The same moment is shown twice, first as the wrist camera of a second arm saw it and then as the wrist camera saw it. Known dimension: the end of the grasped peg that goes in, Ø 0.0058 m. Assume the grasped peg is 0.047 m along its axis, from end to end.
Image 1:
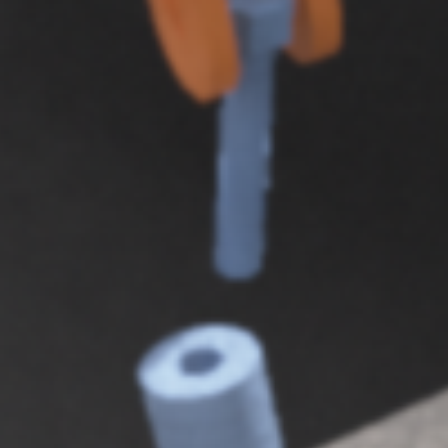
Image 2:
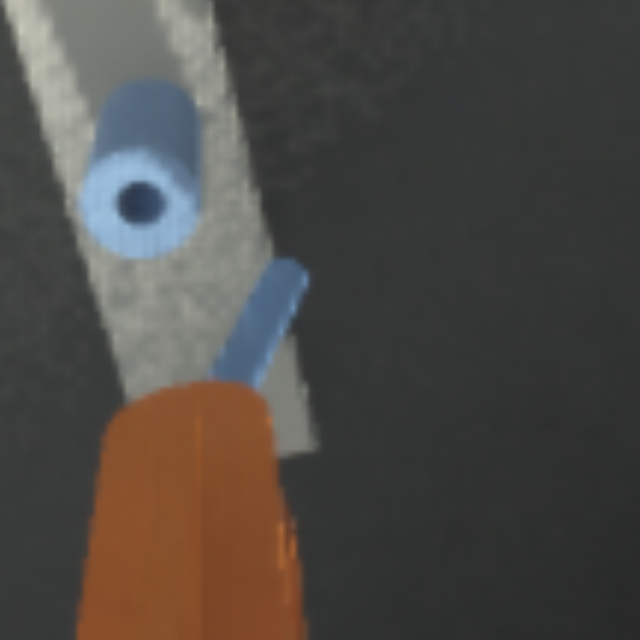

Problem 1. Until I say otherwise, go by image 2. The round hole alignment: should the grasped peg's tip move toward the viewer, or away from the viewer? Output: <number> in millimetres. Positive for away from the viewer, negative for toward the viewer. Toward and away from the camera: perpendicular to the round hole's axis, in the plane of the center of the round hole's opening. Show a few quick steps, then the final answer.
Image 2: tip at (285,276), round hole at (140,204)
Image 1: tip at (237,262), round hole at (199,361)
Let g be the gap along the axis, d the offset away from image 2's camera, and s the offset to the right in image 2
s ≈ 18.3 mm
In image 2 it looks 6.9 mm out along the axis: 0.39 g + 0.91 d - 0.12 s = 6.9
In image 1 it looks 11.4 mm out along the axis: 0.84 g + 0.05 d + 0.53 s = 11.4
Solving: g = 1.5 mm, d = 9.4 mm
Final answer: -9.4
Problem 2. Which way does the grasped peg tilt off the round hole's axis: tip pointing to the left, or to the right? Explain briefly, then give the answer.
Tip at (285,276)
20 mm back along its center line: (238,369)
If it were straight, that would be at (293,352)
The difference has a component of 54.2 px to the left
At about 8.66 px/mm, that's 54.2 / 8.66 = 6.3 mm
Its back end leans asin(6.3 / 20) = 18° that way, so its tip points to the right
Final answer: Right
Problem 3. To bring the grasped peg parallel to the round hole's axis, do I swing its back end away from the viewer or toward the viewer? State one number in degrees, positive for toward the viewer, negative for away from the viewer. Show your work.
Tip at (285,276)
20 mm back along its center line: (238,369)
If it were straight, that would be at (293,352)
The difference has a component of 22.6 px away from the viewer
At about 7.47 px/mm, that's 22.6 / 7.47 = 3.0 mm
Its back end leans asin(3.0 / 20) = 9° that way, so its tip points toward the viewer
Final answer: 9
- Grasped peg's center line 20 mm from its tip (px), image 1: (244,151)
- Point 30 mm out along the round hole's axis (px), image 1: (149,150)
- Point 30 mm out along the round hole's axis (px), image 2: (127,314)
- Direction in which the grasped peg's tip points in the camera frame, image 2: [0.30, -0.61, 0.73]
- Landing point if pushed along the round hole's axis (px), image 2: (285,271)
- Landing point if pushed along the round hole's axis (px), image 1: (239,271)
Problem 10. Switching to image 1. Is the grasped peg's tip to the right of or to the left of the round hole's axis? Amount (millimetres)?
Right, 7.5 mm
